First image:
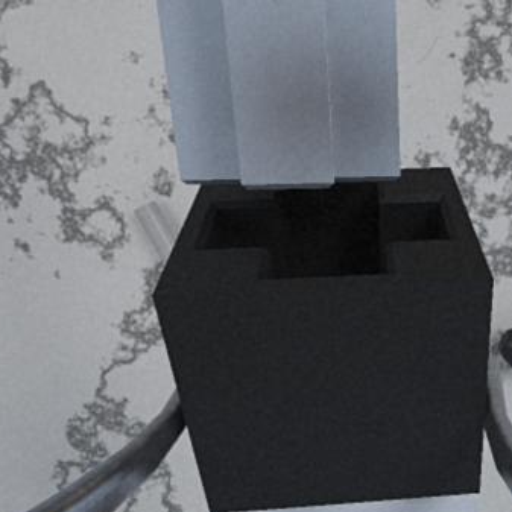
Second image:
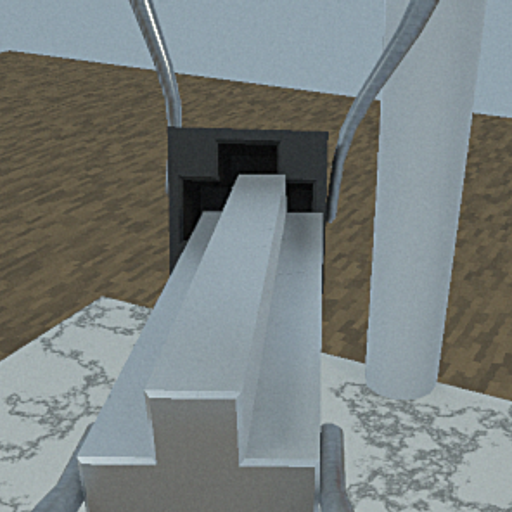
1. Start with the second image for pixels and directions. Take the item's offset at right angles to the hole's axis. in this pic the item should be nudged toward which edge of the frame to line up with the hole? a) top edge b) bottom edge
a

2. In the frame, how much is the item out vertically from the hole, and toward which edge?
5.8 mm, toward the bottom edge

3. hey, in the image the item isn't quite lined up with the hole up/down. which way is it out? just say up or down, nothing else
down

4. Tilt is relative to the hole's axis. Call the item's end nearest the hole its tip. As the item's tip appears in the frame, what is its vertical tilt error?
Tip tilted up

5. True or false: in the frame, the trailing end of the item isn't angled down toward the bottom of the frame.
False

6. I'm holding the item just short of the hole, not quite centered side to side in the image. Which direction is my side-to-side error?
Rightward.

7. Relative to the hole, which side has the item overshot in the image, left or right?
Right
